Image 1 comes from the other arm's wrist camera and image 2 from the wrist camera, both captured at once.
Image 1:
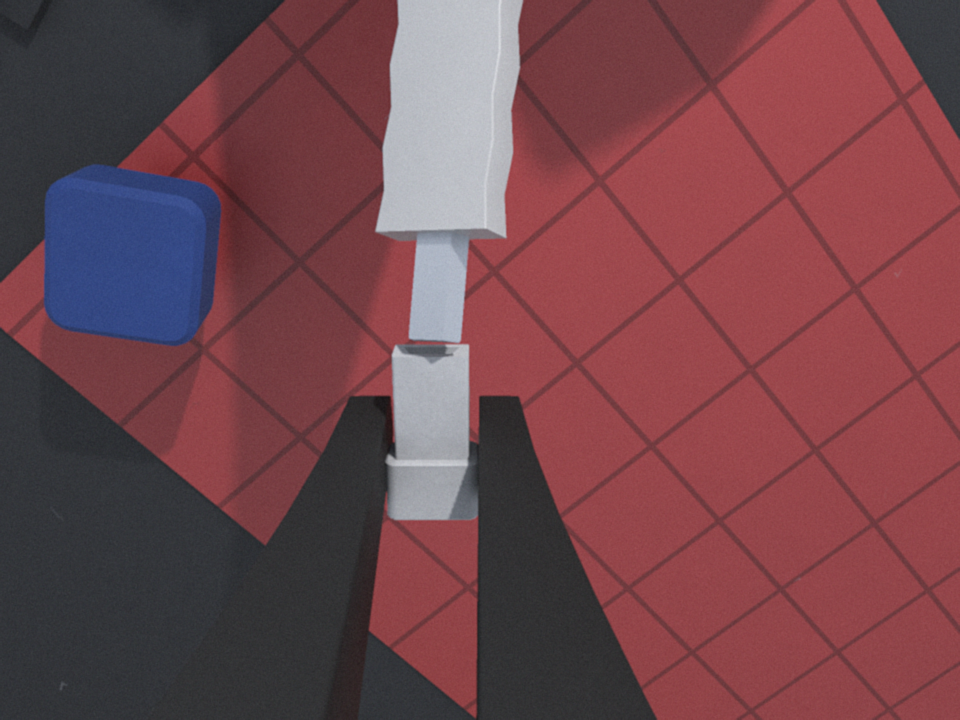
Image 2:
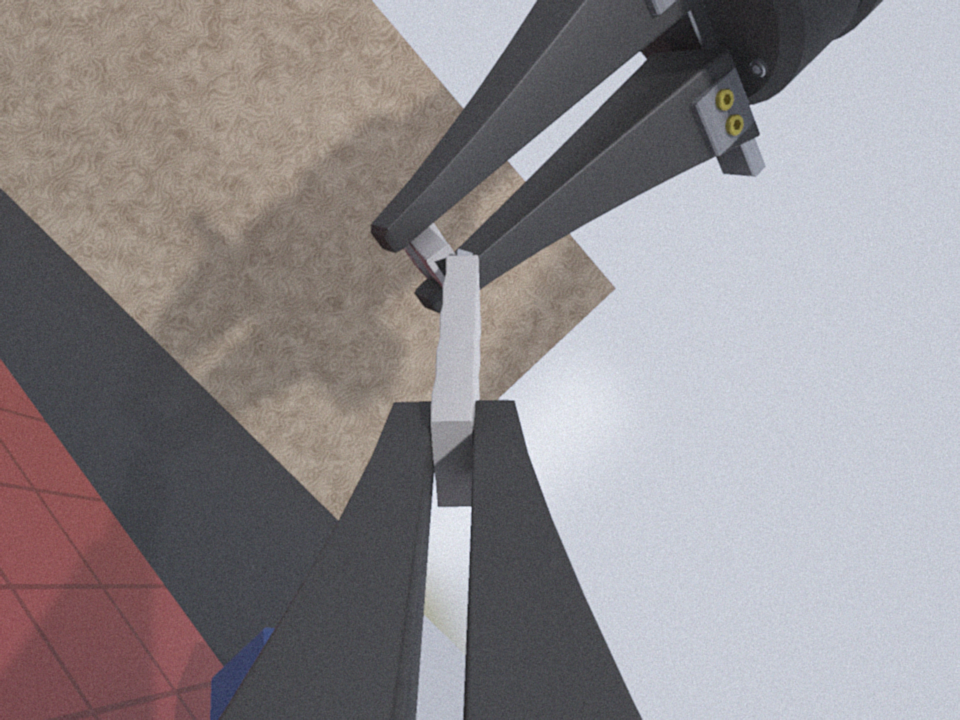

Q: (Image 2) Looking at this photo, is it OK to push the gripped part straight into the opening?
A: No. Tilt the gripped part's rear end 20° right and 7° up in the image, pivoting on its tip. Turn it 28° counterclockwise, as seen from its rear end. Shift the gripped part 3 mm left and 2 mm down in the image. Then slide it straight in.
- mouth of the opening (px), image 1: (431, 350)
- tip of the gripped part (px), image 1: (431, 340)
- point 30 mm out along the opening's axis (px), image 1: (427, 145)
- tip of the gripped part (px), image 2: (465, 264)
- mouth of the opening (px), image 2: (449, 270)
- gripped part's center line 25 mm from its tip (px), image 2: (462, 317)
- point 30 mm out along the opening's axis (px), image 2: (496, 317)
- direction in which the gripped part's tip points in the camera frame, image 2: [0.01, -0.53, 0.85]
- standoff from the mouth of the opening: 3 mm
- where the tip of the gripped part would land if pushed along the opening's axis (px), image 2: (462, 260)
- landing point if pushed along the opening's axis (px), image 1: (431, 357)

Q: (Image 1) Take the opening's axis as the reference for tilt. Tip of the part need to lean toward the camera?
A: No
